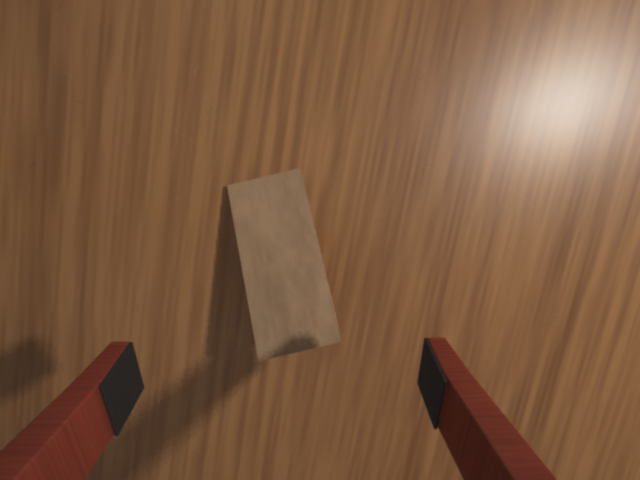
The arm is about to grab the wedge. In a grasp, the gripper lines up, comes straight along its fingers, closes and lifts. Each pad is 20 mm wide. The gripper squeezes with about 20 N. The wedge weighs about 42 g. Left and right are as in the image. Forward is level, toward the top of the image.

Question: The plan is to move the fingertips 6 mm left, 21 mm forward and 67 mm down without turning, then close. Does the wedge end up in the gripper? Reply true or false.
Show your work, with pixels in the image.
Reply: Open fingertips: (185, 262) and (371, 260)
Their height above the table: 13 mm
Way in: clear.
The fingers overlap it by 19 mm from their tips.
Width at the pads: 45 mm
Once gripped, the pads press on it about 15° from head-on.
Weight: about 42 g
Center of mass: (287, 277)
The pads can hold that.
Answer: true
